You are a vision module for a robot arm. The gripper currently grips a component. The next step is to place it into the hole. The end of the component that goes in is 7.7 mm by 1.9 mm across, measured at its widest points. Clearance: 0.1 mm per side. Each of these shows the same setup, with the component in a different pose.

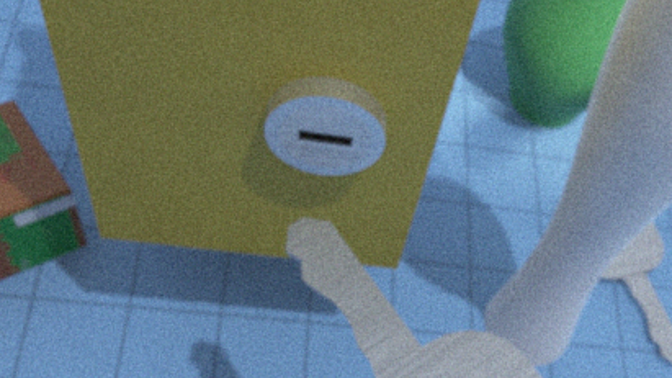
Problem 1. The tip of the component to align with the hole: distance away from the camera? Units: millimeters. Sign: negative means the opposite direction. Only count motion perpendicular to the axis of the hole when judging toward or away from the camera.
-0.8
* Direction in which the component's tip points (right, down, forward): [-0.57, -0.74, 0.35]
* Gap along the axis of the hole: 15.4 mm

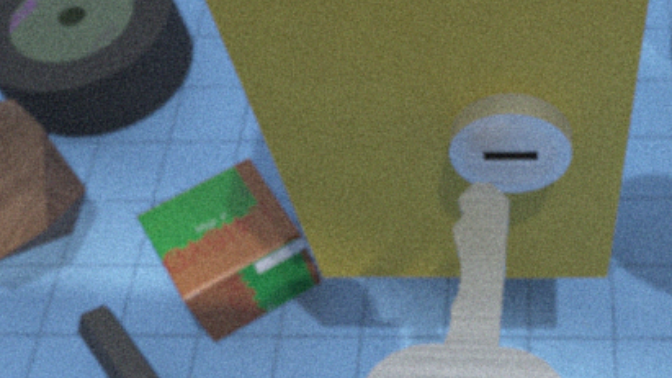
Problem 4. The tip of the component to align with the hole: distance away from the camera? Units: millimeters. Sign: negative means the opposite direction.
-2.0
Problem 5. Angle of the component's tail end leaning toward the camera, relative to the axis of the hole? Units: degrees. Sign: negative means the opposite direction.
-0.4
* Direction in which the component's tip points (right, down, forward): [0.08, -0.89, 0.45]
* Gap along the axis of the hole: 4.1 mm

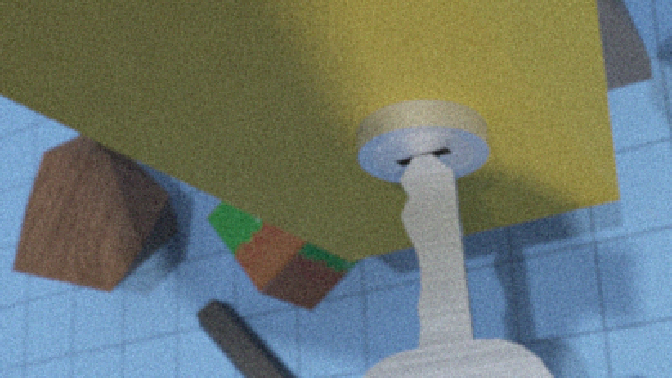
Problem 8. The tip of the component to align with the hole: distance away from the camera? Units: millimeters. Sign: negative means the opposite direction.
0.0
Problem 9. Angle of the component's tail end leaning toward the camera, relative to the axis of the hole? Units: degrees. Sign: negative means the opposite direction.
+1.2
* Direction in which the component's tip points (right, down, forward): [-0.12, -0.96, 0.25]
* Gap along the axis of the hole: 0.2 mm

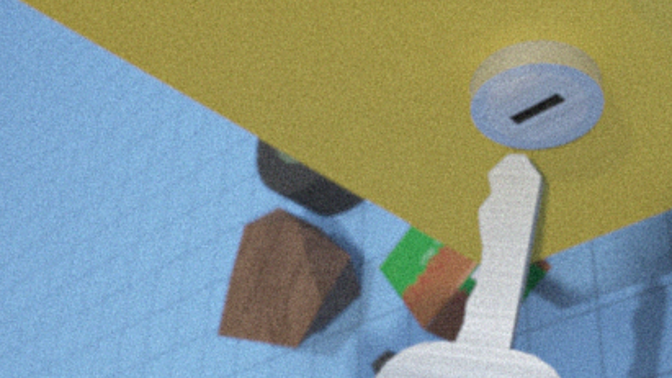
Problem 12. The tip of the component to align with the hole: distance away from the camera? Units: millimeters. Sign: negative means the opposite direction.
-2.6
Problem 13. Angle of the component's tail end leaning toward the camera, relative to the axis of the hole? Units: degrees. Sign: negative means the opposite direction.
-9.8
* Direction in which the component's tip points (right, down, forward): [0.18, -0.96, 0.22]
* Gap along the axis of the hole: 5.8 mm

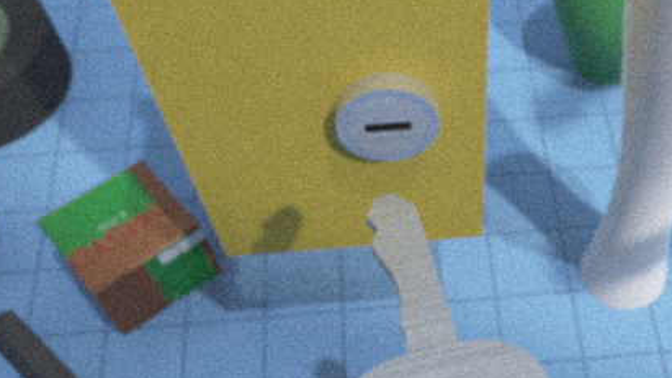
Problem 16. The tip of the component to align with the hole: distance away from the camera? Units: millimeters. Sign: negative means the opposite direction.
+10.6
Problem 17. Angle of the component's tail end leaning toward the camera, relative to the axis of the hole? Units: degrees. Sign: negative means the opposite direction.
+1.4
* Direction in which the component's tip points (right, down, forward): [-0.28, -0.84, 0.46]
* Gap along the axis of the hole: 23.3 mm

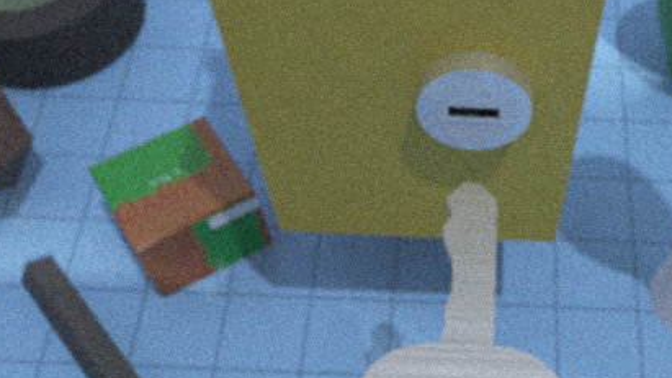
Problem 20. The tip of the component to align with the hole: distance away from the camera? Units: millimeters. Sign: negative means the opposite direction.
0.0
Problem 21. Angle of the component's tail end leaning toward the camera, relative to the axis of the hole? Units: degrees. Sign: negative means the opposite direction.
0.0
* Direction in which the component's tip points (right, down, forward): [0.03, -0.89, 0.46]
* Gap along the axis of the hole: 14.2 mm

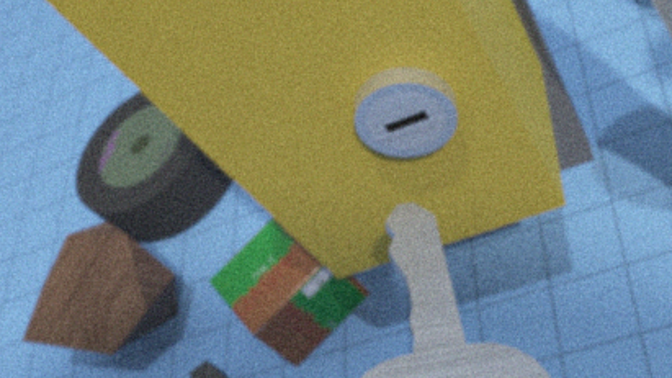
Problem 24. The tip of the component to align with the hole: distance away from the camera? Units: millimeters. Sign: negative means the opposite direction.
+7.8
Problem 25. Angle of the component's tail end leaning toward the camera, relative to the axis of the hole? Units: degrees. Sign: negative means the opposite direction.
+3.2
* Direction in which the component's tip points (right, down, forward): [-0.21, -0.82, 0.54]
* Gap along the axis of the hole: 25.2 mm

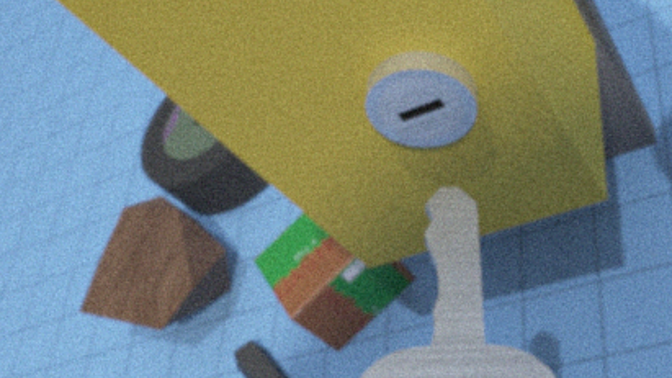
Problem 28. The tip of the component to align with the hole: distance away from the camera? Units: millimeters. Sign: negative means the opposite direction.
+2.6
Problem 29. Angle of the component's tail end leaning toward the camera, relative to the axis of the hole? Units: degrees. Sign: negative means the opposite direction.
+1.2
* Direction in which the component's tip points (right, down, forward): [-0.05, -0.87, 0.48]
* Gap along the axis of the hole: 17.8 mm
